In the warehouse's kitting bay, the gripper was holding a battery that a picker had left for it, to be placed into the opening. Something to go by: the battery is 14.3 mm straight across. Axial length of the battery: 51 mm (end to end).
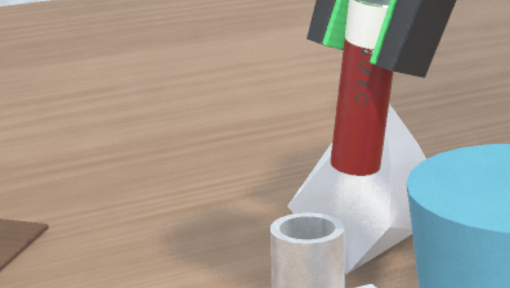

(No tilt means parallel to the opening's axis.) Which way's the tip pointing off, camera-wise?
Away from the camera.

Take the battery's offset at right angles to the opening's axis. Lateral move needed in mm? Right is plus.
-14 mm

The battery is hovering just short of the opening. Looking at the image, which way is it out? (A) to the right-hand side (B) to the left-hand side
A

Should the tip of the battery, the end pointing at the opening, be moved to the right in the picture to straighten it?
Yes

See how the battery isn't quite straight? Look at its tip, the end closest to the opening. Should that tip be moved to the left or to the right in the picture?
Right

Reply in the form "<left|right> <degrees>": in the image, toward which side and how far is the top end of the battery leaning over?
right 6

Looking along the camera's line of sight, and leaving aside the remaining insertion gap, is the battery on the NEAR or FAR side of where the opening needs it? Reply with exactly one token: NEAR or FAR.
NEAR

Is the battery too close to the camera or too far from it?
Too close
